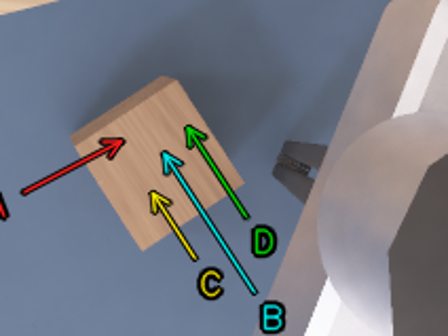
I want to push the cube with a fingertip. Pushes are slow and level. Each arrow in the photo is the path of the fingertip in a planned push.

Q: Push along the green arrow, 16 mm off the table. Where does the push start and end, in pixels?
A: From (246, 217) to (188, 127)

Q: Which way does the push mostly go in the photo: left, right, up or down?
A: up

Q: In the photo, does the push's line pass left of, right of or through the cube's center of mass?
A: Right of it

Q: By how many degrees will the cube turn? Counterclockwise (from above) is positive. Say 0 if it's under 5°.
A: 41
